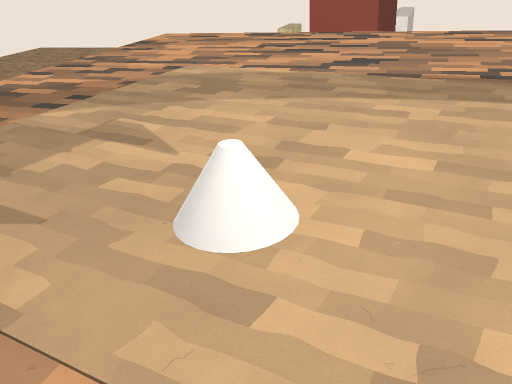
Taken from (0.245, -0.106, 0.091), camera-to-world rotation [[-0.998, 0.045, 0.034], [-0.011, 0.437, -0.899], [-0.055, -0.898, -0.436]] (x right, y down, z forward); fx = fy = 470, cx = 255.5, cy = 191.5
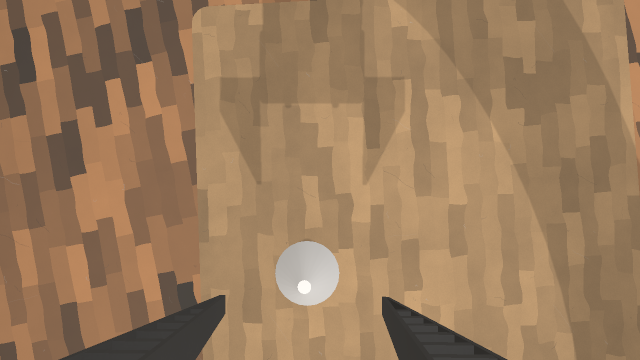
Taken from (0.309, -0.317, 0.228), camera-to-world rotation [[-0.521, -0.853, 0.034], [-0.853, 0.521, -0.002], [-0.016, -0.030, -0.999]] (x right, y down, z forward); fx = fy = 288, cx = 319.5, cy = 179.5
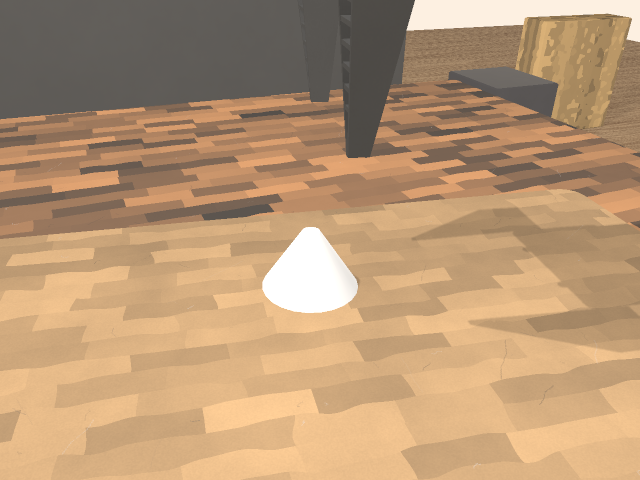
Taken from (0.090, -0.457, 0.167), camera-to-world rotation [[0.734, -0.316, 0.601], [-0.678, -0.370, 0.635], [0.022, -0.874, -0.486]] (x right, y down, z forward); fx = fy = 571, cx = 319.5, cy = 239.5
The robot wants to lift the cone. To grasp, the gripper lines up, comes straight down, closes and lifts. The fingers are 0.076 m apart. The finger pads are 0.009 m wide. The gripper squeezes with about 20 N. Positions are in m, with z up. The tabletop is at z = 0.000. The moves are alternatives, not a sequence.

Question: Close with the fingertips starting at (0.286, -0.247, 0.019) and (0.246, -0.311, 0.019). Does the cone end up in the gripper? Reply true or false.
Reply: false

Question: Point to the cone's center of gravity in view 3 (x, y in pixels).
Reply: (310, 268)

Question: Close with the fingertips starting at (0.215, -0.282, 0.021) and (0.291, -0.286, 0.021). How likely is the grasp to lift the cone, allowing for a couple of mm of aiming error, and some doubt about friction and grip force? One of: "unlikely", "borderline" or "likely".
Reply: unlikely
